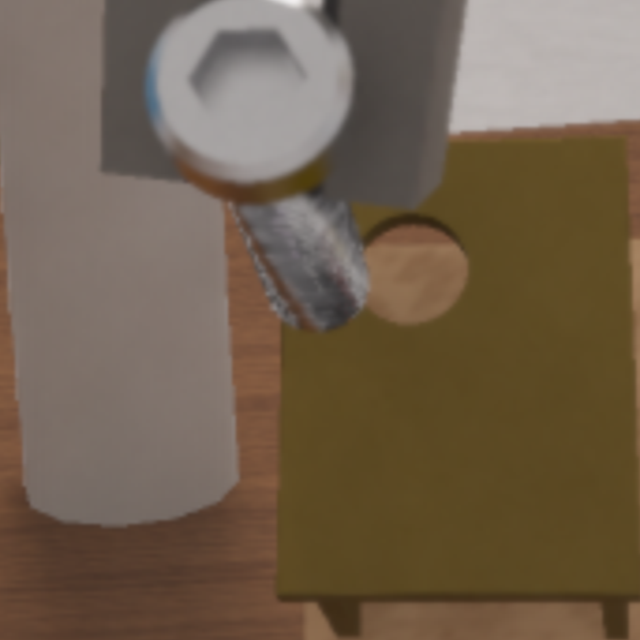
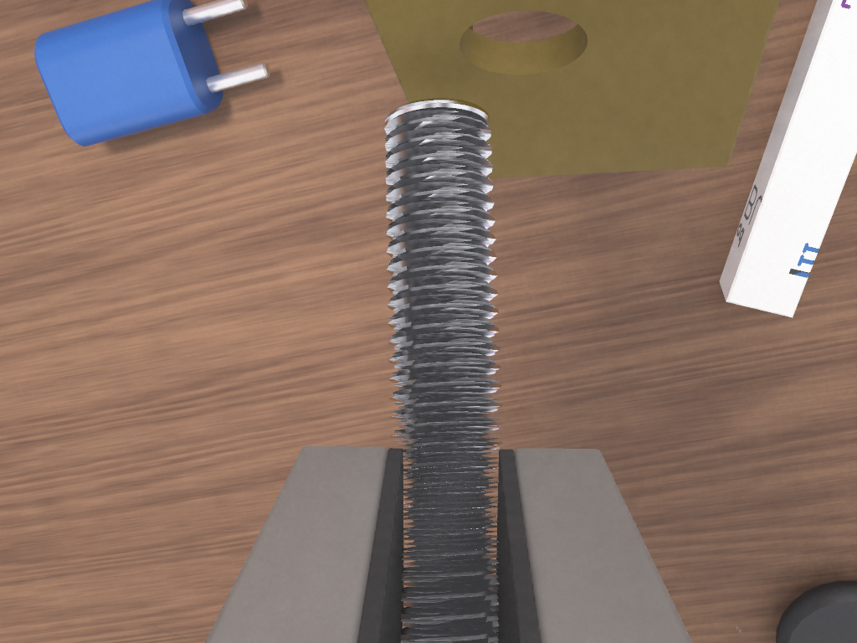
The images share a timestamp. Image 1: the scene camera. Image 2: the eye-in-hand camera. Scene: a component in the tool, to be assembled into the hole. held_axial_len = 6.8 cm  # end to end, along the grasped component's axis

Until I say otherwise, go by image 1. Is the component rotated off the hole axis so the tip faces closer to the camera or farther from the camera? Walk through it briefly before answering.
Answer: Tip at [318, 284]
50 mm back along its center line: [269, 143]
If it were straight, that would be at [255, 114]
The difference has a component of 31.5 px closer to the camera
At about 9.5 px/mm, that's 31.5 / 9.5 = 3.3 mm
Its rear end leans asin(3.3 / 50) = 4° that way, so its tip points farther from the camera
Final answer: Farther
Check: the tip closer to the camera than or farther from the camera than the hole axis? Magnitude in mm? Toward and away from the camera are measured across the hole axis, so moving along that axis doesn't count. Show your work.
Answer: Image 1: tip at [318, 284], hole at [409, 268]
Image 2: tip at [437, 117], hole at [523, 44]
Let g be the gap along the axis, d the offset away from image 1's camera, and s the offset to the right in image 1
s ≈ -10.5 mm
In image 1 it looks 0.8 mm out along the axis: 0.34 g + 0.94 d + 0.05 s = 0.8
In image 2 it looks 7.5 mm out along the axis: 0.88 g - 0.45 d - 0.18 s = 7.5
Solving: g = 6.0 mm, d = -0.8 mm
Final answer: Closer, 0.8 mm
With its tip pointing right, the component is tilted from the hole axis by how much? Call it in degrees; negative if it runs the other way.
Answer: -1
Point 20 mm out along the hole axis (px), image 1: [392, 207]
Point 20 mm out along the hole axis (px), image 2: [524, 223]
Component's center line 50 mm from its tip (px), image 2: [451, 585]
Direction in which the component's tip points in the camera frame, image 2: [-0.03, -0.98, 0.18]
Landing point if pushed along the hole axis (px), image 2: [438, 68]
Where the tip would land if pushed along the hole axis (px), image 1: [325, 301]
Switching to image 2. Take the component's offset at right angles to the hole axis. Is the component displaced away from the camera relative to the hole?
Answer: Yes
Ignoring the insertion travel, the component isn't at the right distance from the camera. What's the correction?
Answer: Bring it closer to the camera.
